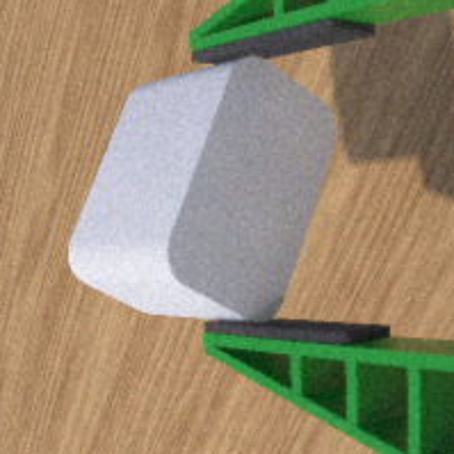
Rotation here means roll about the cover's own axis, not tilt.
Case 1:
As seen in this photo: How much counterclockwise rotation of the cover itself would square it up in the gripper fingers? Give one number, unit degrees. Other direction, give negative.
+27.5
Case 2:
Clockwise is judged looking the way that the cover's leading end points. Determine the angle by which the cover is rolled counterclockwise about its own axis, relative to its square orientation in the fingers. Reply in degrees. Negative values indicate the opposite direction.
-27.5
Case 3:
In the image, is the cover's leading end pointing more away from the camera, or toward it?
away
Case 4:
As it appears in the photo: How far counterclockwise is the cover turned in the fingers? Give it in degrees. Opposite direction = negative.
-27.5
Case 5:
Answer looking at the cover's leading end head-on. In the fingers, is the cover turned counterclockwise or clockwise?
counterclockwise
